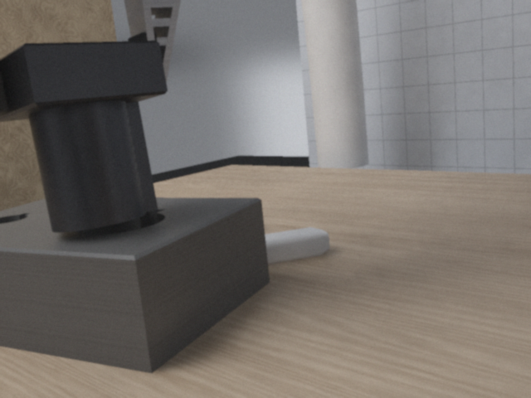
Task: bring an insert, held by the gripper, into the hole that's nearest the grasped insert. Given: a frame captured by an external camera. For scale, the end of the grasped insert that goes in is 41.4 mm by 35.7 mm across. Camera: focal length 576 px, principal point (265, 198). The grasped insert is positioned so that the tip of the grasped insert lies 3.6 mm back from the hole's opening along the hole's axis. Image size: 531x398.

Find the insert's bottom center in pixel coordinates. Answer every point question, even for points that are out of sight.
(99, 221)
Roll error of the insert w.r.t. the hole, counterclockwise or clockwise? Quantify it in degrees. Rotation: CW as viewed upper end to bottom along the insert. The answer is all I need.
clockwise, 21°
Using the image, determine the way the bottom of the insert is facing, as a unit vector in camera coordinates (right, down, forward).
[0.16, 0.98, 0.12]
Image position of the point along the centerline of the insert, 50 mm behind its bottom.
(74, 93)
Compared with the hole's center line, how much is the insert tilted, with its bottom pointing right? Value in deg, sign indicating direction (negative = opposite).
2
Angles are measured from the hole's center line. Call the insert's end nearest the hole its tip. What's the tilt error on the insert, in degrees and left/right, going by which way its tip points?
2° right
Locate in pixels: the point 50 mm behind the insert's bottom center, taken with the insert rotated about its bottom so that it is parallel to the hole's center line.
(79, 91)
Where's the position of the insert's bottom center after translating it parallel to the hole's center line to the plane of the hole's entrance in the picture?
(101, 230)
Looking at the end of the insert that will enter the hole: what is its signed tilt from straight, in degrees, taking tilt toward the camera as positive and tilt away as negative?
5°
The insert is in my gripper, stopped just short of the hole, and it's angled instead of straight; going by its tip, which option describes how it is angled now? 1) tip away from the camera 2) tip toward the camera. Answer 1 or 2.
2
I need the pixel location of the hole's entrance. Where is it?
(121, 222)
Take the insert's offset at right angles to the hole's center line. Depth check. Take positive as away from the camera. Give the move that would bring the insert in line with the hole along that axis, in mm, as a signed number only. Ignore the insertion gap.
+10
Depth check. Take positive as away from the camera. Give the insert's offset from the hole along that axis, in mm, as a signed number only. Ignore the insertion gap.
-10
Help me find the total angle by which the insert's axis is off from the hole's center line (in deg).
6°
